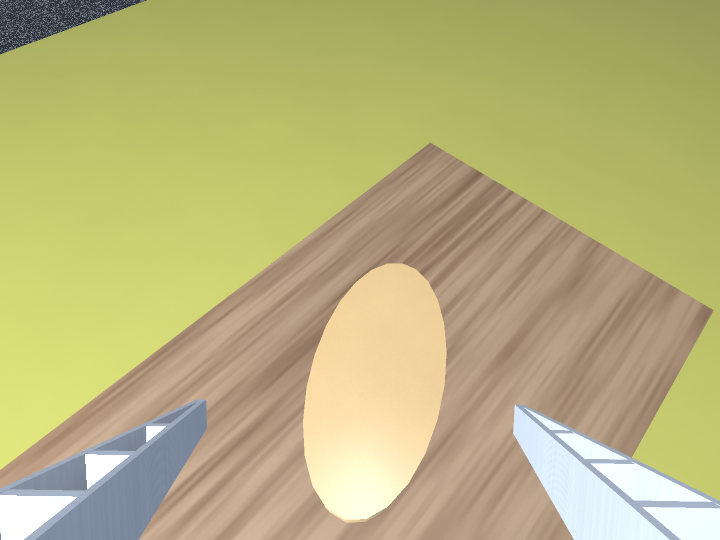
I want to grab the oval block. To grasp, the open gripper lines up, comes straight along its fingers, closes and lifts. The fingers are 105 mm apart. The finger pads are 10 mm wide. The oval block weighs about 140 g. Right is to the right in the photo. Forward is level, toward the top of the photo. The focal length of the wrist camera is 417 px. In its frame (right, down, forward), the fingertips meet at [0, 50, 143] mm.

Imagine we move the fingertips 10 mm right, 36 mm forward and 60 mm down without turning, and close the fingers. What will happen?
It's held firmly, and lifts cleanly.

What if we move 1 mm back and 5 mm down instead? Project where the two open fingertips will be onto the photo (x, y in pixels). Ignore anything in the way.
[210, 418] and [510, 423]

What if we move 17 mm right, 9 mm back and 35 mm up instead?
[223, 415] and [628, 421]

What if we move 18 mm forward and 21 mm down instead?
[231, 382] and [488, 386]

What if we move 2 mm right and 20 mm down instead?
[226, 427] and [501, 432]
